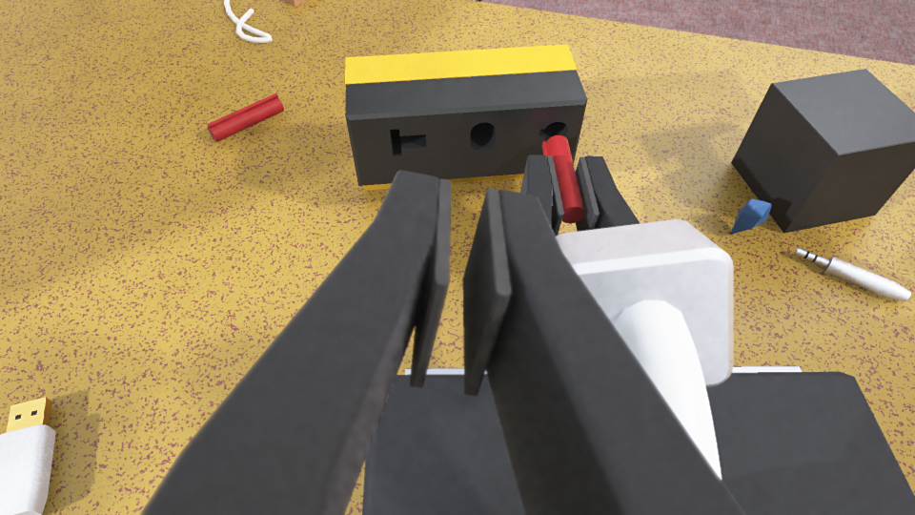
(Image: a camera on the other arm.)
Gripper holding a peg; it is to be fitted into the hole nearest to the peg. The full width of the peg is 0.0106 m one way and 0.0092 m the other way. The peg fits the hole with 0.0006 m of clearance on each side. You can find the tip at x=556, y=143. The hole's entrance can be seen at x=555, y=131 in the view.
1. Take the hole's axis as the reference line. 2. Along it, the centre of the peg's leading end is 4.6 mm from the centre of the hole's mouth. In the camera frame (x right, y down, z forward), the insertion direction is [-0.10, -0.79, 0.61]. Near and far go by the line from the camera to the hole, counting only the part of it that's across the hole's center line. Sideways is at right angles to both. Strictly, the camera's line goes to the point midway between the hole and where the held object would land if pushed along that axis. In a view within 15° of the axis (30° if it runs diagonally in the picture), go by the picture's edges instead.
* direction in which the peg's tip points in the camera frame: [-0.04, -0.78, 0.62]
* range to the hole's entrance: 25.1 cm
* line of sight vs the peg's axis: 42°
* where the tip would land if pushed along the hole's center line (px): x=554, y=136
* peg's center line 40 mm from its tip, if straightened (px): x=579, y=215
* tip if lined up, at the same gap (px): x=558, y=139
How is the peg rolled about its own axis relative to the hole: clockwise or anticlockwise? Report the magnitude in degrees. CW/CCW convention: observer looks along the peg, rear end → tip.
clockwise, 3°
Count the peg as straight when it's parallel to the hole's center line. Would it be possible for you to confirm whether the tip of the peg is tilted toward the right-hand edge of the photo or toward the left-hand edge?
It is tilted toward the right-hand edge.
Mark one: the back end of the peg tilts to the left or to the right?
left
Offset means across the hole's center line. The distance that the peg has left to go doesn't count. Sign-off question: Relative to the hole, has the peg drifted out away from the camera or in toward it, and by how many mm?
Out away from the camera, 2.3 mm
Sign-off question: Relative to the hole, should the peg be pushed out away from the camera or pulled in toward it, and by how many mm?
In toward the camera, 2.3 mm
